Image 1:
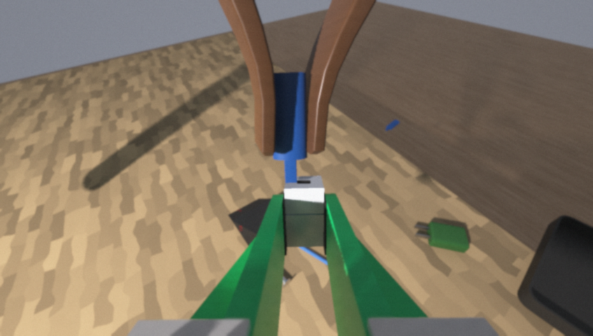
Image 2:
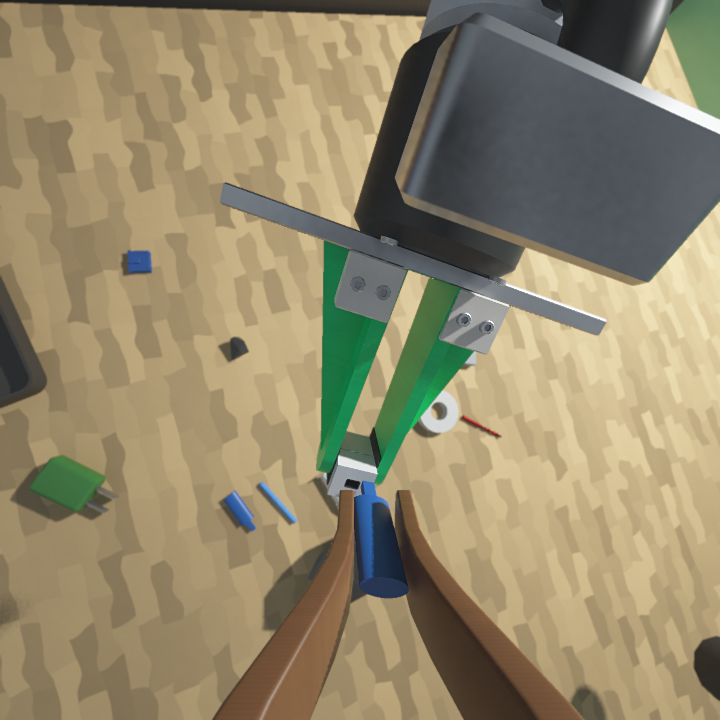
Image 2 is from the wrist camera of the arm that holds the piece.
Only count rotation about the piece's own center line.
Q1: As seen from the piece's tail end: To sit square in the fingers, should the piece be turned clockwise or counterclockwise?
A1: counterclockwise
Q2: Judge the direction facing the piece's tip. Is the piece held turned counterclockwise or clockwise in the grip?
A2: counterclockwise
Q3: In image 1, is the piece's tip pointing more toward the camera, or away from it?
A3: away
